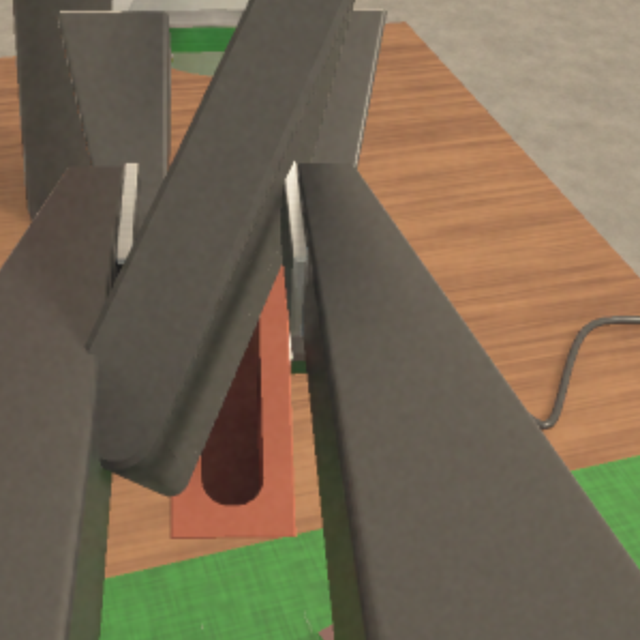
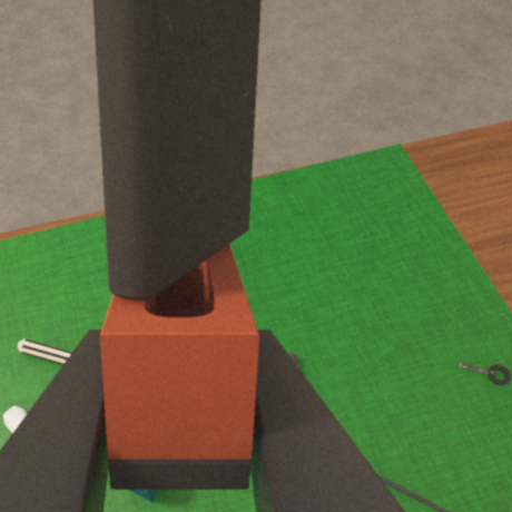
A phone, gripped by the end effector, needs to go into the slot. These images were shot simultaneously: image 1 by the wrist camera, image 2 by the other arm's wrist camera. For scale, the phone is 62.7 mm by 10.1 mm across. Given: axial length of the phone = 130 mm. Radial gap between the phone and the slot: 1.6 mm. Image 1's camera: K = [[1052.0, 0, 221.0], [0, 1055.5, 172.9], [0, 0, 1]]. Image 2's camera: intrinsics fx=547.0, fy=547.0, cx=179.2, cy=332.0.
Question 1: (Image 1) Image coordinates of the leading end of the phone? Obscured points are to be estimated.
[217, 356]

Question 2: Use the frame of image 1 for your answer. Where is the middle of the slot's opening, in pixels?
[230, 348]

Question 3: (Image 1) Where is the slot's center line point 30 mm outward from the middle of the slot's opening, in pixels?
[232, 325]

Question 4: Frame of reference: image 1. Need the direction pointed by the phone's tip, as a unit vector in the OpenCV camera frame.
[-0.01, 0.31, 0.95]

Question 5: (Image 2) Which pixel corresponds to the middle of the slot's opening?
[179, 263]

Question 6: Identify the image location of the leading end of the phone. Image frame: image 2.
[191, 256]

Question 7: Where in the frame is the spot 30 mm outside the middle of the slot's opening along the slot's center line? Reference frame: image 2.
[179, 124]

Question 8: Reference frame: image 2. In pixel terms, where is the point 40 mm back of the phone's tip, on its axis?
[193, 66]

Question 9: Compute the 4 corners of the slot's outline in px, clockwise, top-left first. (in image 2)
[156, 229], [203, 229], [217, 317], [141, 317]

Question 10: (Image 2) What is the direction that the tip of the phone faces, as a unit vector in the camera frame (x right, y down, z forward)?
[0.00, 0.91, 0.41]

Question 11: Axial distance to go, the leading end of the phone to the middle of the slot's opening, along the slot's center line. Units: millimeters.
1 mm

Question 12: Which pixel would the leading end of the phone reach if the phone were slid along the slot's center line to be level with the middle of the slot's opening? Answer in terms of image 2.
[191, 260]

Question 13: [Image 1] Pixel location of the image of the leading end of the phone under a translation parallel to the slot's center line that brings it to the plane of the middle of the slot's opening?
[217, 357]

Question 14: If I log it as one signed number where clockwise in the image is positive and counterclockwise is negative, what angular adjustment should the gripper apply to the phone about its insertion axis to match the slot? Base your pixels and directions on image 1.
-24.5°

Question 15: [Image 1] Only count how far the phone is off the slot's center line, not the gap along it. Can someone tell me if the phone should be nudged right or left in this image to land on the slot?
It should be nudged right.

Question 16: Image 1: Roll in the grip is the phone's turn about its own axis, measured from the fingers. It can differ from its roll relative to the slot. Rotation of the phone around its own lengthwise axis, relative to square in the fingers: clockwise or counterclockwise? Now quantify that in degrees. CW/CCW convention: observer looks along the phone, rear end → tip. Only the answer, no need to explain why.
Clockwise, 24.5 degrees

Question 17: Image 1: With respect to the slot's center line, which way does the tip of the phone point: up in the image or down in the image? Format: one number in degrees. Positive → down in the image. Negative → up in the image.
0.0

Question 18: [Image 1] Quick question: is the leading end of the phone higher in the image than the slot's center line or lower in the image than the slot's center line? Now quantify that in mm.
Lower, 2 mm
